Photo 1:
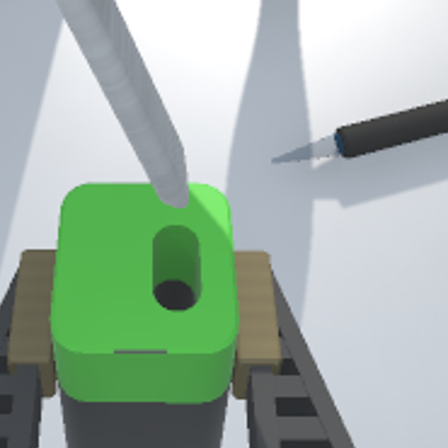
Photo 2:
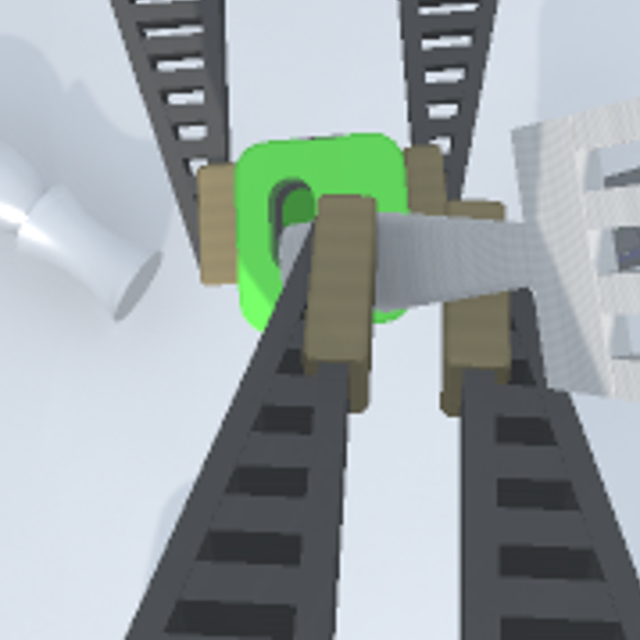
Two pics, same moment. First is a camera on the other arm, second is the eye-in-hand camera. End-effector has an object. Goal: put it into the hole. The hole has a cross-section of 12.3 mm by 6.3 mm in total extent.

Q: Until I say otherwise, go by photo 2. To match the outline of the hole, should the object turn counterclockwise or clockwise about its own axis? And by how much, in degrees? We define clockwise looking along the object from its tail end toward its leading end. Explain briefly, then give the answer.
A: Across its leading end, its midline runs from (286, 241) to (290, 289)
Matched to the hole, that would run from (287, 241) to (290, 289)
So it's rolled about 2° counterclockwise
Answer: clockwise, 2°

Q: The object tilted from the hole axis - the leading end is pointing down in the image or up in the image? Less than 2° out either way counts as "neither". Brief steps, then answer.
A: Leading end at (288, 265)
50 mm back along its center line: (430, 258)
If it were straight, that would be at (259, 272)
The difference has a component of 13.3 px up in the image
At about 11.77 px/mm, that's 13.3 / 11.77 = 1.1 mm
Its tail end leans asin(1.1 / 50) = 1° that way, so its leading end points down in the image
Answer: neither

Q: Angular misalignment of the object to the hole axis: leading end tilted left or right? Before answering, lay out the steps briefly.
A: Leading end at (288, 265)
50 mm back along its center line: (430, 258)
If it were straight, that would be at (259, 272)
The difference has a component of 170.4 px right
At about 10.95 px/mm, that's 170.4 / 10.95 = 15.6 mm
Its tail end leans asin(15.6 / 50) = 18° that way, so its leading end points left
Answer: left

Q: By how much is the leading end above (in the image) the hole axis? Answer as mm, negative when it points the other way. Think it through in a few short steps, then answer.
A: Leading end at (288, 265), hole at (292, 224)
Gap along the axis ≈ 9.7 mm
Pushed straight in, it lands at (292, 264)
Its miss has a component of 40.0 px down in the image
Scale that way ≈ 7.94 px/mm
Offset = 40.0 / 7.94 = 5.0 mm
Answer: -5.0

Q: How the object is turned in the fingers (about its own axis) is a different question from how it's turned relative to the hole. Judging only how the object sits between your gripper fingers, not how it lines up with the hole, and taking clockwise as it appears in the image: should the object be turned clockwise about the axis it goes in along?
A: Yes
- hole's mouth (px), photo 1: (176, 266)
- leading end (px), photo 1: (180, 189)
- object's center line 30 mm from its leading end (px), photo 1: (100, 27)
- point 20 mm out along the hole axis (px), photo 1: (181, 172)
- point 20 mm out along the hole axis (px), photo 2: (284, 221)
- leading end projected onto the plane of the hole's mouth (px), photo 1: (178, 232)

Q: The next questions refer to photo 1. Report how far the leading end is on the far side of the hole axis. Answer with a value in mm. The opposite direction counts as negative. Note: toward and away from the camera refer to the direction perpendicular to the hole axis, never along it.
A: 5.0
